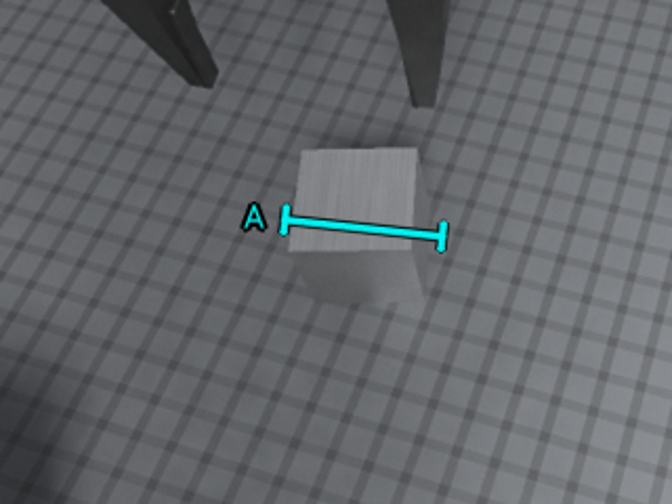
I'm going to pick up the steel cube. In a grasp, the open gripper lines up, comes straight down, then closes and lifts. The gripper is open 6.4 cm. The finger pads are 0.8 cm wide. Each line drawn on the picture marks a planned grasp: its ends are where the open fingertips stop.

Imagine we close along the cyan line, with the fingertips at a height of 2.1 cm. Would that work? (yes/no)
yes
